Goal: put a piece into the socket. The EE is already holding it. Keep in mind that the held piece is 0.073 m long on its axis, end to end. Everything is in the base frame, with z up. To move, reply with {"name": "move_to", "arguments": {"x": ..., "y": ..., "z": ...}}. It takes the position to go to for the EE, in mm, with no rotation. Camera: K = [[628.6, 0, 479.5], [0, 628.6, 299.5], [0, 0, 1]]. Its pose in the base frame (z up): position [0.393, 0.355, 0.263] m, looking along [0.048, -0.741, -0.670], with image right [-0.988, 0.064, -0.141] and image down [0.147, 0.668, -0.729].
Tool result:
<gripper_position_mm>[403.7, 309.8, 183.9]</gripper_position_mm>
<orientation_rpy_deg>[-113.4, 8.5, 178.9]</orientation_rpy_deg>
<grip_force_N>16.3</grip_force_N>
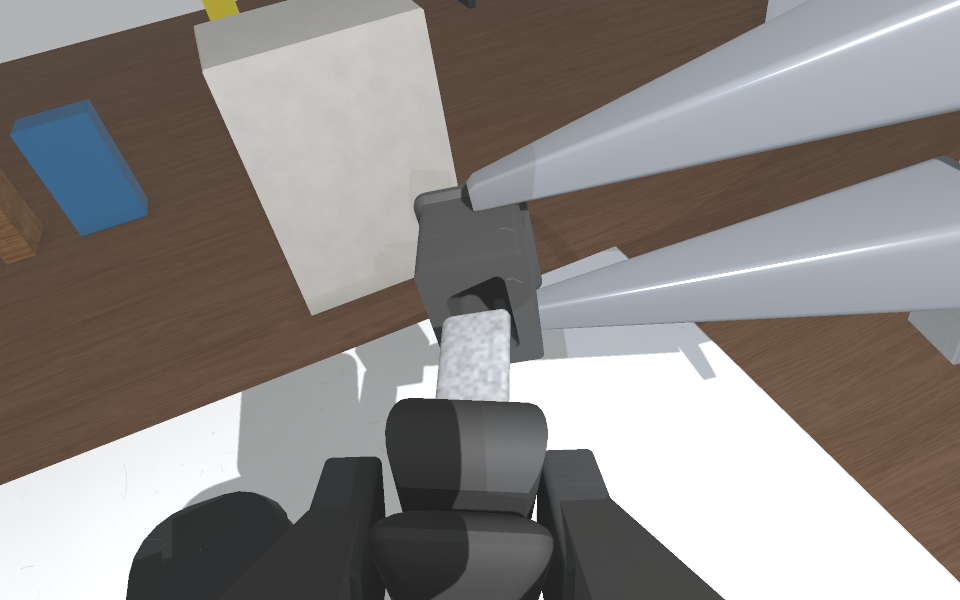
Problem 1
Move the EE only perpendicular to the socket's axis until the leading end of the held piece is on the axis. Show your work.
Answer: Now at [403.7, 309.8, 183.9]
Move by [-0.5, 0.1, -5.3]
x: 403.7 - 0.5 = 403.2
y: 309.8 + 0.1 = 309.9
z: 183.9 - 5.3 = 178.6
Final answer: {"name": "move_to", "arguments": {"x": 403.2, "y": 309.9, "z": 178.6}}
